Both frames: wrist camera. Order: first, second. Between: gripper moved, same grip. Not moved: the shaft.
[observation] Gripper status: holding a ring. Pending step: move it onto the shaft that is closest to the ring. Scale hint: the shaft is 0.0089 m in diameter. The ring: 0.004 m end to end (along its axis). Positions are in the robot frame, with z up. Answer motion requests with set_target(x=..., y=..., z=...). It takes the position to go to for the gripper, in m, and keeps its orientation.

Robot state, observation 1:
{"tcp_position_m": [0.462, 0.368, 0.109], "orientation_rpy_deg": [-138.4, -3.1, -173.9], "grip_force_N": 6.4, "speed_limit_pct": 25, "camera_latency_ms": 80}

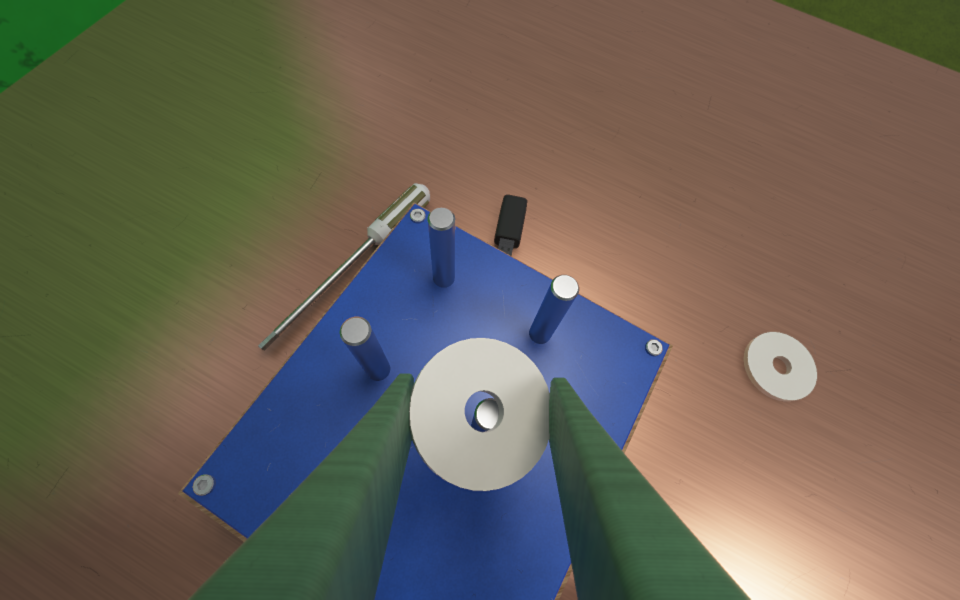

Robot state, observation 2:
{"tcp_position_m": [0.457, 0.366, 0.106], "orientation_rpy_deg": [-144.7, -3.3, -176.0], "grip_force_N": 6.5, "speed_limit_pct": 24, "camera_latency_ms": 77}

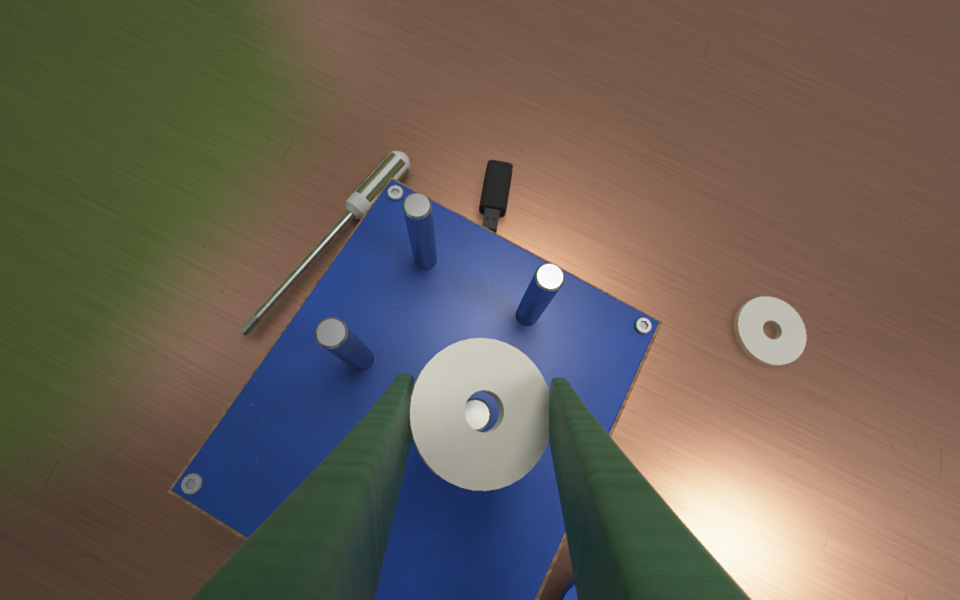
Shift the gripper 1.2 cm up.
set_target(x=0.457, y=0.366, z=0.118)
